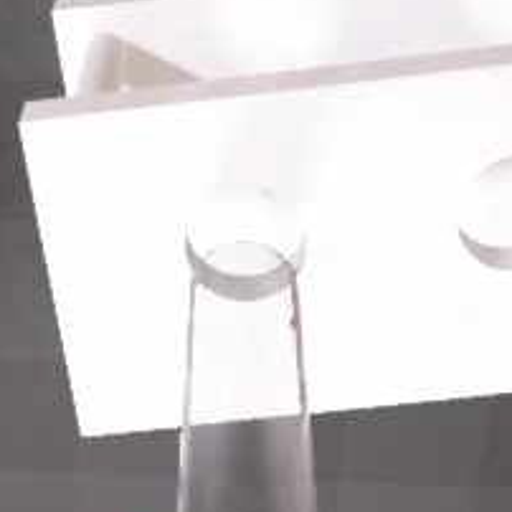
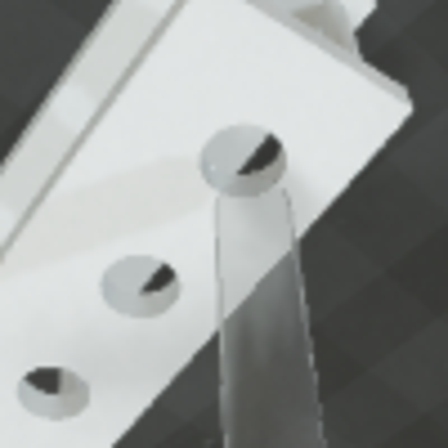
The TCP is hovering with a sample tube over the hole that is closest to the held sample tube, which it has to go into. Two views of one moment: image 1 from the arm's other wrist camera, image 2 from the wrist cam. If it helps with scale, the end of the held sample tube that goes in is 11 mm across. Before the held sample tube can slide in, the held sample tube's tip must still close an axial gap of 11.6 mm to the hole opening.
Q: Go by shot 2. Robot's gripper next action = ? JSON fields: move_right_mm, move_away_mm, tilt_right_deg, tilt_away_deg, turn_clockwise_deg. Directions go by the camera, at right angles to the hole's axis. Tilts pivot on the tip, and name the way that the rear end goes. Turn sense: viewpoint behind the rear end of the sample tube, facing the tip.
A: {"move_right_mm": -0.7, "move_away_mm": -0.1, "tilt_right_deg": 0, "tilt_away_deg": 0, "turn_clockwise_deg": 0}
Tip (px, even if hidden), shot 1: (243, 288)
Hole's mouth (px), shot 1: (246, 244)
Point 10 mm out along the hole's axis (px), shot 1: (247, 287)
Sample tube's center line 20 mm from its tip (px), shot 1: (245, 388)
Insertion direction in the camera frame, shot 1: [0.00, -0.60, 0.80]
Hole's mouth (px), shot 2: (243, 161)
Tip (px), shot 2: (251, 206)
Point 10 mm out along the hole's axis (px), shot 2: (246, 199)
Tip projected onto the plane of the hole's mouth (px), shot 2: (247, 162)
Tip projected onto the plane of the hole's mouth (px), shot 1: (242, 239)
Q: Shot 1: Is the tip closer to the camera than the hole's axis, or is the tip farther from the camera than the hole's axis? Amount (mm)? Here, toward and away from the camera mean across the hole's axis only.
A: 1 mm closer
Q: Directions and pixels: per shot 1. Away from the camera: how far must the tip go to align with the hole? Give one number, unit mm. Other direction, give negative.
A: +1
